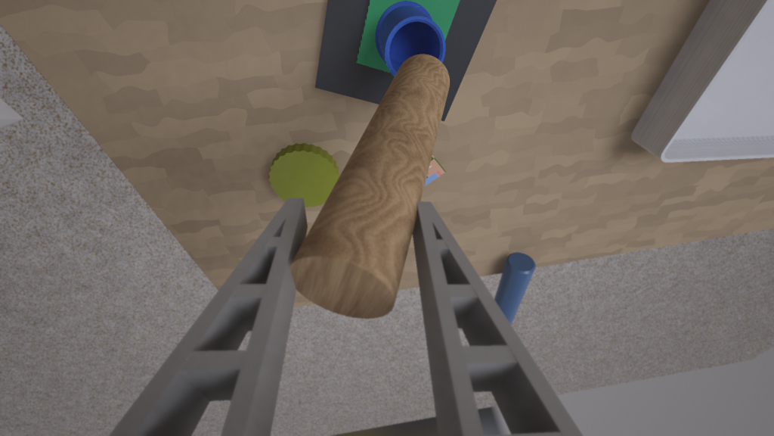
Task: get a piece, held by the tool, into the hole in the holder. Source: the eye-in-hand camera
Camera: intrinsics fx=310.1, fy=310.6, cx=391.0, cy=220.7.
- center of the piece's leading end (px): x=422, y=83
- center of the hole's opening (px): x=415, y=52
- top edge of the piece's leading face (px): x=424, y=54
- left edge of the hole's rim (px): x=389, y=53
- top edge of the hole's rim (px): x=416, y=22
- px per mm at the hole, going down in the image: 2.1
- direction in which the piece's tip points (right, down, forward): [0.23, -0.71, 0.66]
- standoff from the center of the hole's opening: 19.9 mm
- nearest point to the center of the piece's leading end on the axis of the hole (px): x=423, y=63
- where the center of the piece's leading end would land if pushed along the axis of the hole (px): x=415, y=70

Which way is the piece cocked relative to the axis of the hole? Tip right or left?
right

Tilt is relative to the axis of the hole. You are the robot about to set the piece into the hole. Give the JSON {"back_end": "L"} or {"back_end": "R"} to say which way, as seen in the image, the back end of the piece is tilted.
{"back_end": "L"}

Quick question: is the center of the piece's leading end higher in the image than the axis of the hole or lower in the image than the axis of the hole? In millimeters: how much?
8.7 mm lower

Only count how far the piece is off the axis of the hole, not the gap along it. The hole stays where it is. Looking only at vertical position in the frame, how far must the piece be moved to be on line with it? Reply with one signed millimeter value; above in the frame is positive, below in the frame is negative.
+8.7 mm

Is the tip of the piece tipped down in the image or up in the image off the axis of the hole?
up

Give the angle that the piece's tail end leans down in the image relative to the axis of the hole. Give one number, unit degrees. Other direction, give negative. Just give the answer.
5
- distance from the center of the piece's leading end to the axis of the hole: 8.7 mm
